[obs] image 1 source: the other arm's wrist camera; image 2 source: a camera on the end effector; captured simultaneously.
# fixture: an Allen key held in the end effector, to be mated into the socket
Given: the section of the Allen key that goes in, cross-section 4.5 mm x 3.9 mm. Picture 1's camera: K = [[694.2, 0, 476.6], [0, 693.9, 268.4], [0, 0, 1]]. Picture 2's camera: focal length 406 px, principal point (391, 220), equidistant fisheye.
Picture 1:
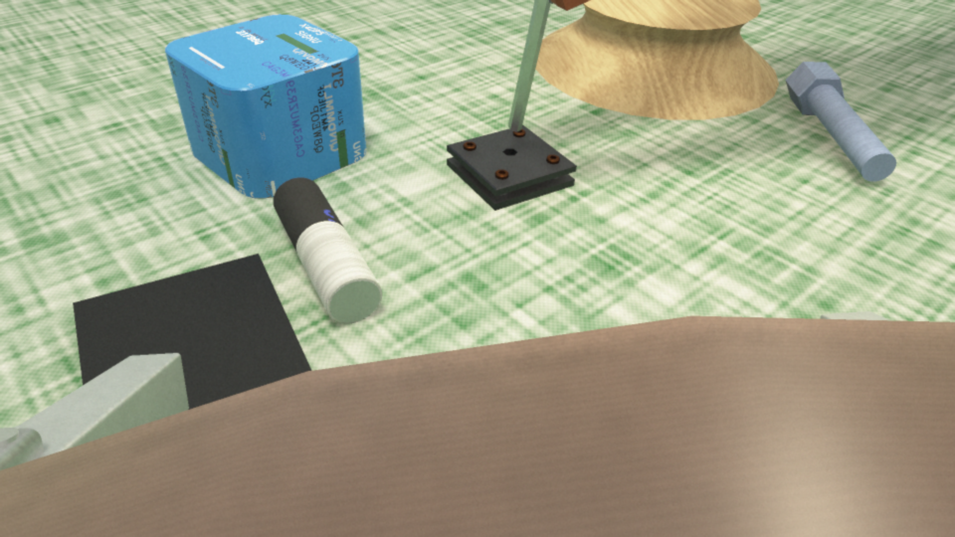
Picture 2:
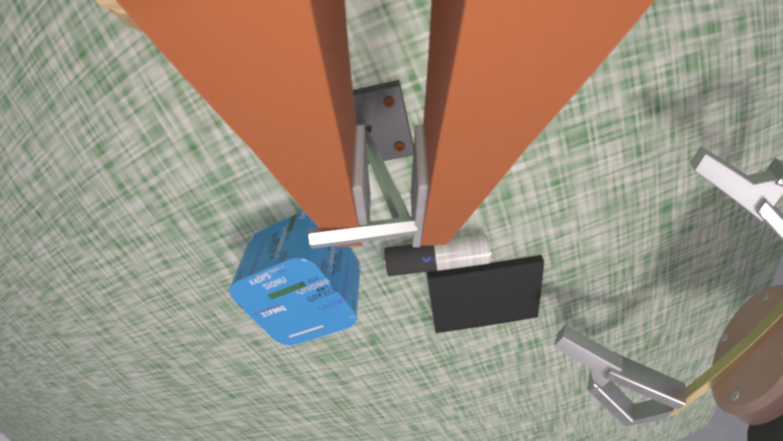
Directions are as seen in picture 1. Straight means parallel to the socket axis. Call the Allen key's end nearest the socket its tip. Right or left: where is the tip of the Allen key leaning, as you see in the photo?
left
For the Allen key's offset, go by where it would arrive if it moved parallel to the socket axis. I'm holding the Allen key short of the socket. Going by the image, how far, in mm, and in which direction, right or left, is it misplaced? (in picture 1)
0.8 mm, right
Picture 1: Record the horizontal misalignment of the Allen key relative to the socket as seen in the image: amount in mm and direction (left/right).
0.8 mm right
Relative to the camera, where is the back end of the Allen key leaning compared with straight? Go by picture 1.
Toward the camera
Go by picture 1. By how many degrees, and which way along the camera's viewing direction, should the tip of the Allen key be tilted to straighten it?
9.7° toward the camera
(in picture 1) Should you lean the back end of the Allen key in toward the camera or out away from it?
away
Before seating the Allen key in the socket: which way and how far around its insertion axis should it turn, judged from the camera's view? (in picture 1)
counterclockwise 11.8°
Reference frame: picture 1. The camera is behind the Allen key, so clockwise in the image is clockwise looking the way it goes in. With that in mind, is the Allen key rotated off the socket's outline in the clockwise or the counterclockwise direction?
It's rotated off in the clockwise direction.
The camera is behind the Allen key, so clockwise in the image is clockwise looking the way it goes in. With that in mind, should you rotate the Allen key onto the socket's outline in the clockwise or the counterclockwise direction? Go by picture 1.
Rotate it in the counterclockwise direction.
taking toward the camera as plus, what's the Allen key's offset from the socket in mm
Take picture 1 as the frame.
-0.7 mm
